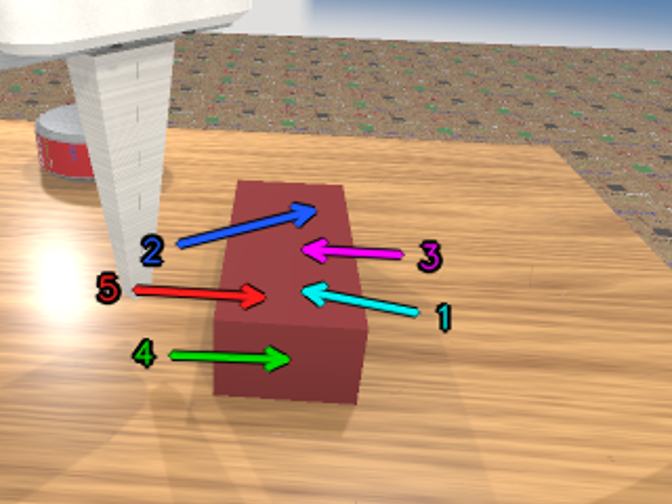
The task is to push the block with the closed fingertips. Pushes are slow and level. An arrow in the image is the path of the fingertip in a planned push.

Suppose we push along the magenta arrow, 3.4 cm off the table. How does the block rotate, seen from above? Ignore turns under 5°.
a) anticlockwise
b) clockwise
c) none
c
